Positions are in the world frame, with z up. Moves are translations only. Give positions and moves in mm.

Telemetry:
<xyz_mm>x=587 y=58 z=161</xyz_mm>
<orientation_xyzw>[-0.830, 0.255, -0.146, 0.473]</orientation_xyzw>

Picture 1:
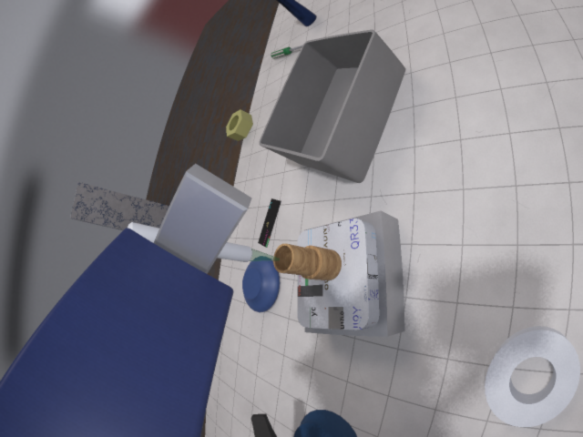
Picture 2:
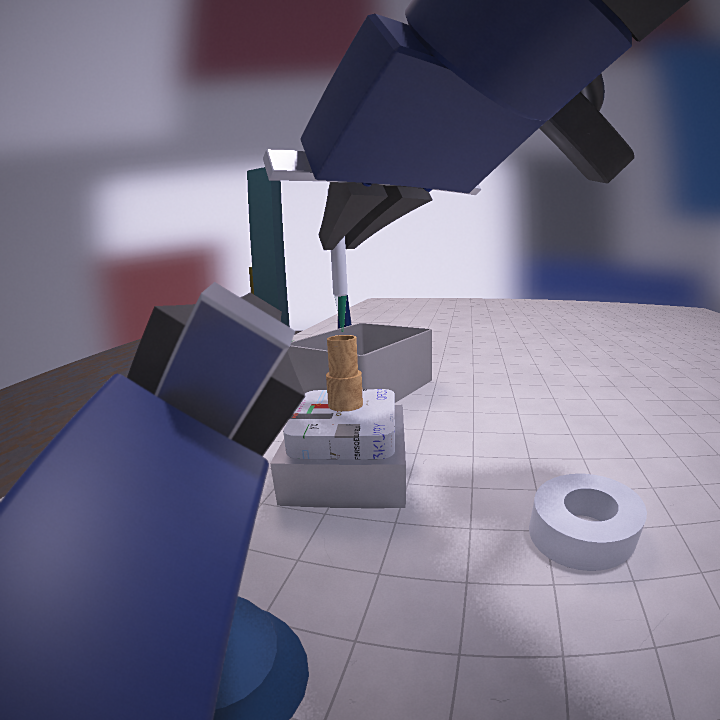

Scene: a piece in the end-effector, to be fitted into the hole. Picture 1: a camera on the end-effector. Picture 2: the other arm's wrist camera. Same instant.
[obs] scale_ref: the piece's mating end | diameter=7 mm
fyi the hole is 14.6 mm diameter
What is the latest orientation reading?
[-0.830, 0.255, -0.146, 0.473]
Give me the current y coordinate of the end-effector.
58
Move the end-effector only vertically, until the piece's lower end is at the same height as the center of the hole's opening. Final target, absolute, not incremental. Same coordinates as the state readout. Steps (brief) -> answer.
Now at x=587 y=58 z=161
Move by x=0 y=0 z=-4
x: 587 + 0 = 587
y: 58 + 0 = 58
z: 161 - 4 = 157
Final answer: x=587 y=58 z=157
